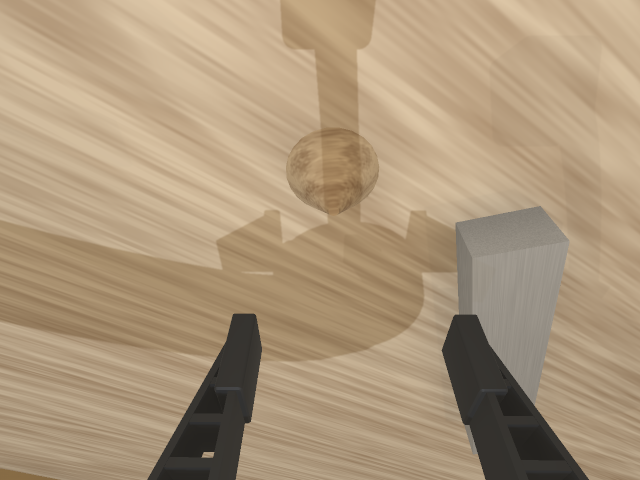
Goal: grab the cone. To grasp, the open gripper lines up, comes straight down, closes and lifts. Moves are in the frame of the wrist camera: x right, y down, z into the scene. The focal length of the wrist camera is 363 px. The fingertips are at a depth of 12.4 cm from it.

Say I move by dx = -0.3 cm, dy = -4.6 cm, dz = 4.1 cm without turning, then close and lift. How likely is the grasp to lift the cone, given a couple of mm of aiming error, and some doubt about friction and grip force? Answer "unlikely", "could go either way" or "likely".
could go either way
